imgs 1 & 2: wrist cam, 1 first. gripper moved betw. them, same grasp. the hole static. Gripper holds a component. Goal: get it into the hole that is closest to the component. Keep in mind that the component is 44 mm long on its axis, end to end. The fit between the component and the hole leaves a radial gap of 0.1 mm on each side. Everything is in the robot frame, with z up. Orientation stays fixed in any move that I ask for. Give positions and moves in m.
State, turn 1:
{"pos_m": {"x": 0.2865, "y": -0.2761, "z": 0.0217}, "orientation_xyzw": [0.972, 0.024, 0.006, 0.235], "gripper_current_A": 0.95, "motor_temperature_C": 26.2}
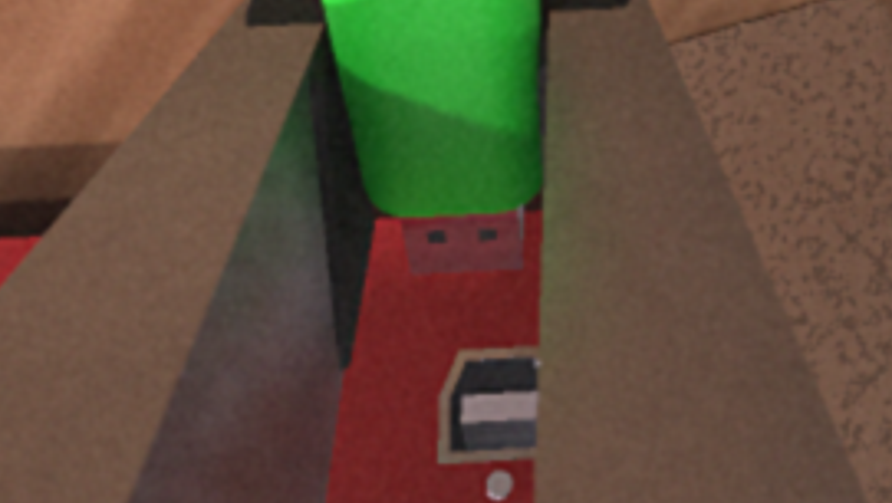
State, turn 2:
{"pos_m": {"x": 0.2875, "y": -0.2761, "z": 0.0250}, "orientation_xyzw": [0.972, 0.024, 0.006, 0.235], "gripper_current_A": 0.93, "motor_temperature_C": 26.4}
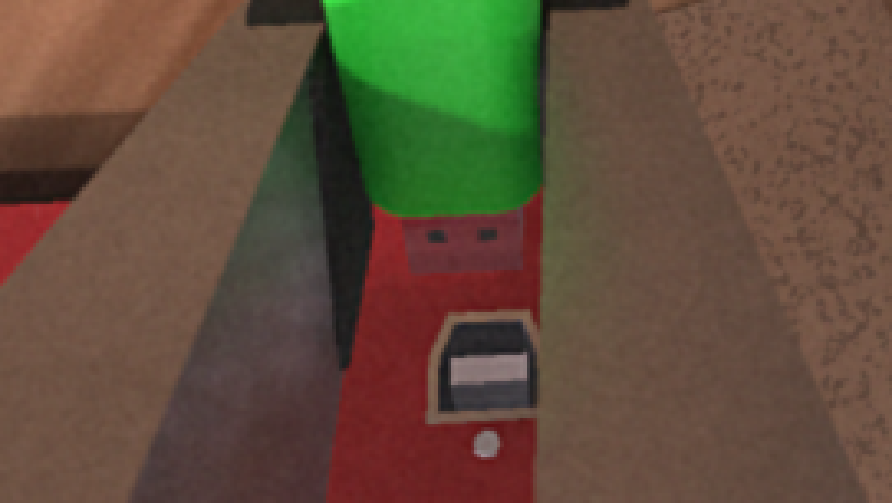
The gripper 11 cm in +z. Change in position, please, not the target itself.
{"x": 0.0000, "y": 0.0000, "z": 0.1100}
